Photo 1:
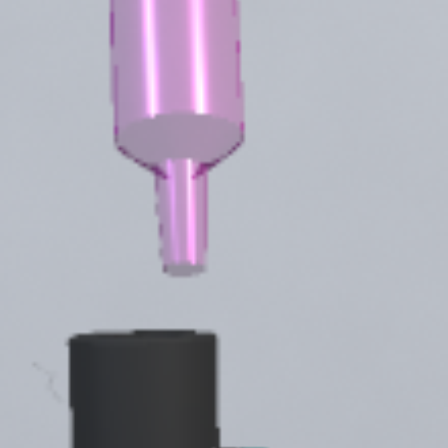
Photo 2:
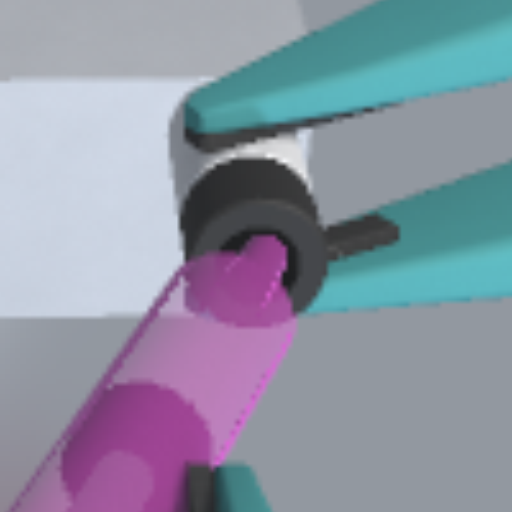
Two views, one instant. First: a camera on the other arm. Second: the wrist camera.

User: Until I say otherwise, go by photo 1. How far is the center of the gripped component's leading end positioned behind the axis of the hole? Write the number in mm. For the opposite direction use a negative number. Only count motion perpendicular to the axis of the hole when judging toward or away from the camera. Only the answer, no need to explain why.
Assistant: 0

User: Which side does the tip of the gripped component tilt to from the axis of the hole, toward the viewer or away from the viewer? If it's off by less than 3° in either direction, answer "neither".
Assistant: toward

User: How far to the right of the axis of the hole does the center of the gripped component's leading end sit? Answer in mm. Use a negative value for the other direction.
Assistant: +4

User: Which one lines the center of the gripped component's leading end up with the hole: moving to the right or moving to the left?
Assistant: left

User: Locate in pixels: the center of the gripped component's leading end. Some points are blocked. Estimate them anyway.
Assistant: (184, 269)

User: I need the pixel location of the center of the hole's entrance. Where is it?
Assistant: (142, 334)

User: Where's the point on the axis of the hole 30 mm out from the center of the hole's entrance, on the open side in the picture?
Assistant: (134, 2)

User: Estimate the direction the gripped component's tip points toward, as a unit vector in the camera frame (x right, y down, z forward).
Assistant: [0.04, 0.98, -0.20]

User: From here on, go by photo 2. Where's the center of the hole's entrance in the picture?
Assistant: (257, 266)

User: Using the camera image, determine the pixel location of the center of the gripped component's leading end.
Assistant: (266, 254)

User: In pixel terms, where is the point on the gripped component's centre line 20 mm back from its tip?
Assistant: (204, 352)

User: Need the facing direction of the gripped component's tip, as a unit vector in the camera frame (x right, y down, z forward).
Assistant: [0.33, -0.53, 0.78]

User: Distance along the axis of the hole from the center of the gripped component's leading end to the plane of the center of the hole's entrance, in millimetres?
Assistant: 6 mm

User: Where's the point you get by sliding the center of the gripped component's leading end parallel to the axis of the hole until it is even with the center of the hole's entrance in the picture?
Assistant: (260, 228)

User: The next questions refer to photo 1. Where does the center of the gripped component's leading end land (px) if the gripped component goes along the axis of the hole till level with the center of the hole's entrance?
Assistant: (186, 333)
